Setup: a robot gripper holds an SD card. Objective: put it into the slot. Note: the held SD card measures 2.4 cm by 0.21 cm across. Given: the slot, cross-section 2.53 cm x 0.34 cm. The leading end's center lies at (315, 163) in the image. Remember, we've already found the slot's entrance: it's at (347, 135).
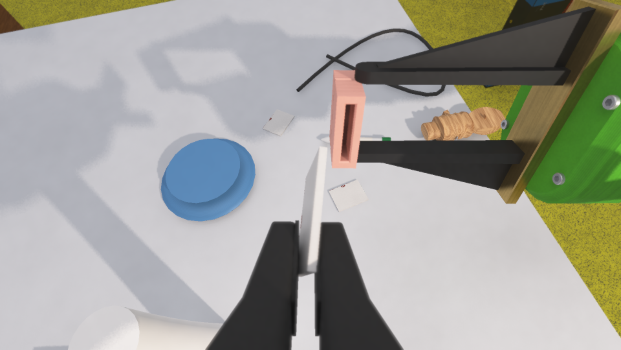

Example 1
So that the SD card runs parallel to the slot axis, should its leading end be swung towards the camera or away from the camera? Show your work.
If it were straight, the SD card would be seen about 38° from end-on
It's seen about 67° from end-on
Its tail end leans 67 - 38 = 29° away from the camera, so its leading end points towards the camera
=> Away
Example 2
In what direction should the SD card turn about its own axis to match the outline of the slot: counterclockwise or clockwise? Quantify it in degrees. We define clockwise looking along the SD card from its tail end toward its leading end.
10 degrees counterclockwise
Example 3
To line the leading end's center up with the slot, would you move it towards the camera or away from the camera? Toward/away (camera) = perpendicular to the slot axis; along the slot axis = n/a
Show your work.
Leading end at (315, 163), slot at (347, 135)
Gap along the axis ≈ 27.0 mm
Pushed straight in, it lands at (314, 118)
Its miss has a component of 20.2 px towards the camera
Scale that way ≈ 2.31 px/mm
Offset = 20.2 / 2.31 = 8.7 mm
=> Away
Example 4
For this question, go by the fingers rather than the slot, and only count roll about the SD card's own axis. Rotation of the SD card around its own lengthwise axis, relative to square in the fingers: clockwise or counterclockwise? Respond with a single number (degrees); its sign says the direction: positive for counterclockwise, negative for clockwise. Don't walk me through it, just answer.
-9
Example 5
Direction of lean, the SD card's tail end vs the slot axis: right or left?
Left
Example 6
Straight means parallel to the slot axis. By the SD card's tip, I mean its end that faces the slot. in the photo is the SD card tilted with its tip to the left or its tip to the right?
right
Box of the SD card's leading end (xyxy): [306, 145, 327, 177]
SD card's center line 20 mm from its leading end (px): (308, 229)
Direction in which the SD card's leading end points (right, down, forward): [0.10, -0.93, 0.36]
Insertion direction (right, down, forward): [0.00, -0.64, 0.77]
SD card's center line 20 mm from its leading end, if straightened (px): (316, 212)
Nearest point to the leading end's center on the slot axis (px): (354, 181)
